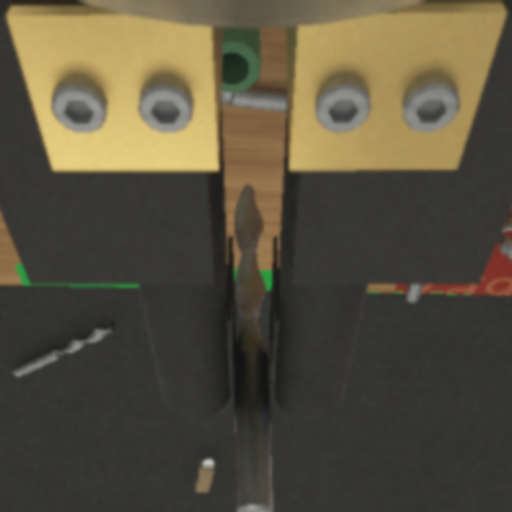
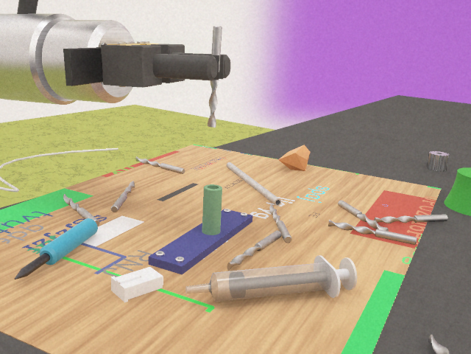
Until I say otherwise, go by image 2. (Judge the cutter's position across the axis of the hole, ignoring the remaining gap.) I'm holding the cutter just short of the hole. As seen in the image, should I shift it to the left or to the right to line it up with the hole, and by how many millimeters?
To the right, 2.9 mm
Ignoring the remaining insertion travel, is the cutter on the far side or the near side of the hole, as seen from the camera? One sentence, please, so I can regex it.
It is on the far side.
